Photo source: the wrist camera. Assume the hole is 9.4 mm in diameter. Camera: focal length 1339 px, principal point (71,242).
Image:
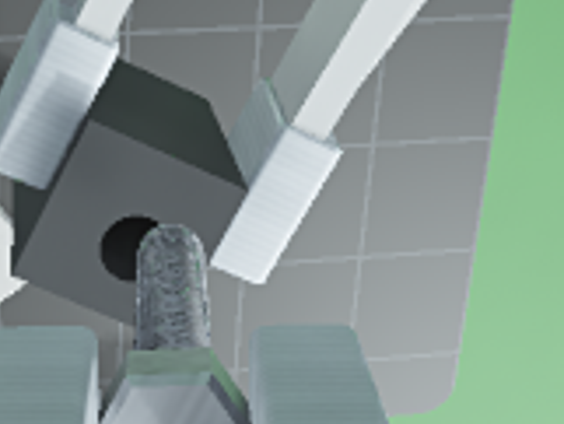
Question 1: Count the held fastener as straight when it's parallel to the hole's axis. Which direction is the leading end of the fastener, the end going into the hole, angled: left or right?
right

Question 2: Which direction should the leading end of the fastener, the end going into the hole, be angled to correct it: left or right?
left

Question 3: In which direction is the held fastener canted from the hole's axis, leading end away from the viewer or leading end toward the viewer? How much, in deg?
away, 6°

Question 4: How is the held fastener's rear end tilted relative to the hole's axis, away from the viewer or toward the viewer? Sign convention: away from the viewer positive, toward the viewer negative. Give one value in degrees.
-6

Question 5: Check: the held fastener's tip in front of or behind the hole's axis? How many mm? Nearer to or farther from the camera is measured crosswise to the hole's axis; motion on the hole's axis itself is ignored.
in front, 2.5 mm

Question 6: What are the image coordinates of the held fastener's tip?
(171,253)

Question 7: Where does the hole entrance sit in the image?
(135,249)

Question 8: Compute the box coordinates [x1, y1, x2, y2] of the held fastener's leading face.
[140, 223, 202, 282]

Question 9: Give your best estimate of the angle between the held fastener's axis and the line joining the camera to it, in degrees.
18°

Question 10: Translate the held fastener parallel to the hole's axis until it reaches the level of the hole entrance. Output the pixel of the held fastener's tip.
(163,224)

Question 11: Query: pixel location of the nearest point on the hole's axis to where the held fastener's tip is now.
(141,279)

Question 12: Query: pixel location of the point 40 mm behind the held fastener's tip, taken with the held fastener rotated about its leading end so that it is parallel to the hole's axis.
(214,418)
